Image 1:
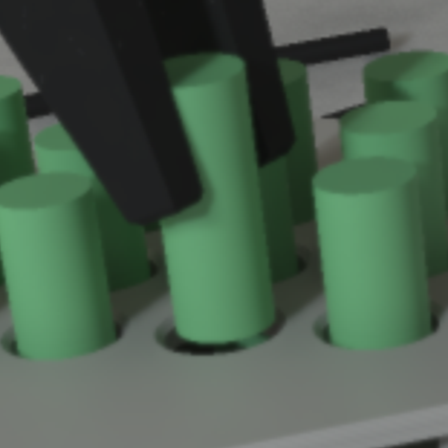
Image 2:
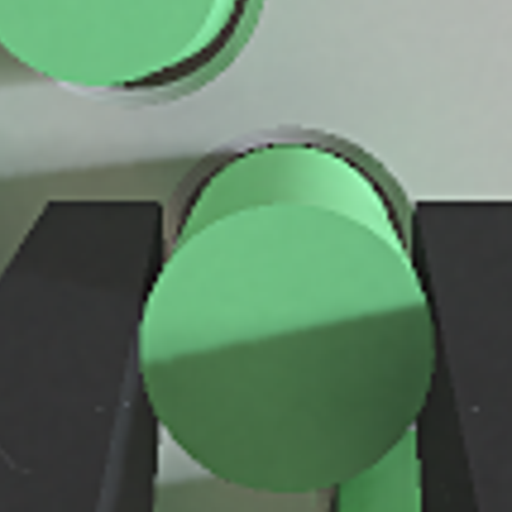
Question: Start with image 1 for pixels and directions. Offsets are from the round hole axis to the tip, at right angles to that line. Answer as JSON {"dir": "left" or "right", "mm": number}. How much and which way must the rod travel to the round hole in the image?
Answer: {"dir": "left", "mm": 0.9}
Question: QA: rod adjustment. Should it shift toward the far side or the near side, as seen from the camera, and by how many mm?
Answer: Far side, 0.8 mm
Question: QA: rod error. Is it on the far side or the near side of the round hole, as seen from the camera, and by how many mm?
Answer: Near side, 0.8 mm
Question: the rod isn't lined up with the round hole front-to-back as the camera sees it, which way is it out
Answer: forward, toward the camera
